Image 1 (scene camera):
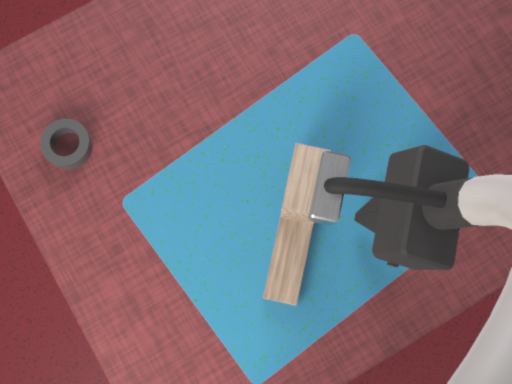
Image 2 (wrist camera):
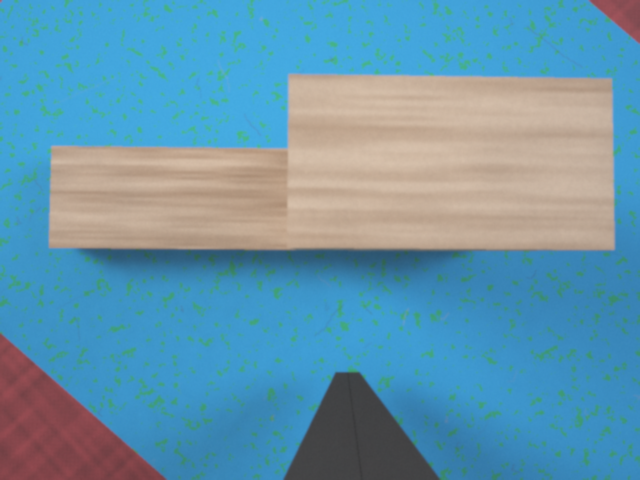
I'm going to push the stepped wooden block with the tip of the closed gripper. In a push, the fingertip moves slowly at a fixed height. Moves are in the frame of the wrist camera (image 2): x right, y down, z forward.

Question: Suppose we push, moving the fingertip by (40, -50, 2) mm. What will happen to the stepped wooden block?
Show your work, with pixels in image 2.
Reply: The push goes from (346, 378) to (461, 233).
In image 2, it goes mostly up.
The center of mass is at (355, 192). Projected to the push's height, it's at (350, 199).
The push's line passes right of the center of mass.
Pushing up, right of the center of mass, turns it counterclockwise.
Answer: It slides, and turns counterclockwise by about 5° (seen from above).

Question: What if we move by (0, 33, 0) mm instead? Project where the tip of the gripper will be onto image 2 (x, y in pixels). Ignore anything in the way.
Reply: (346, 474)
